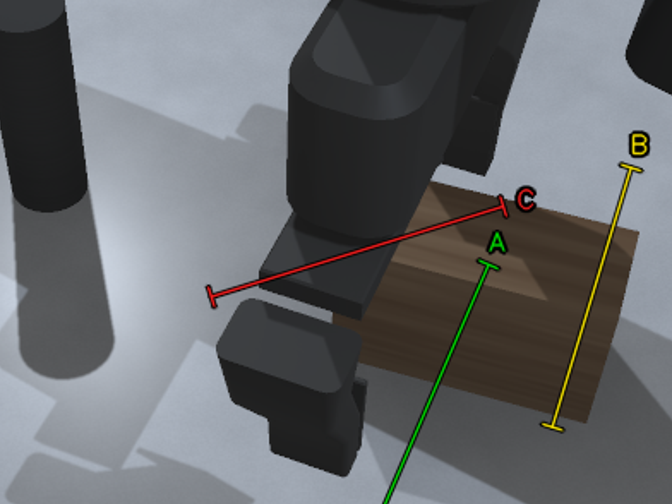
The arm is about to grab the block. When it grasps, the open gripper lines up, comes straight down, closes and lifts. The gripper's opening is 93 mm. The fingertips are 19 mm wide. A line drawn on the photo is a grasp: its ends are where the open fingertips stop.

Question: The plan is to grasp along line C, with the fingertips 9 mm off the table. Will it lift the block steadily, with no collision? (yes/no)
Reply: no
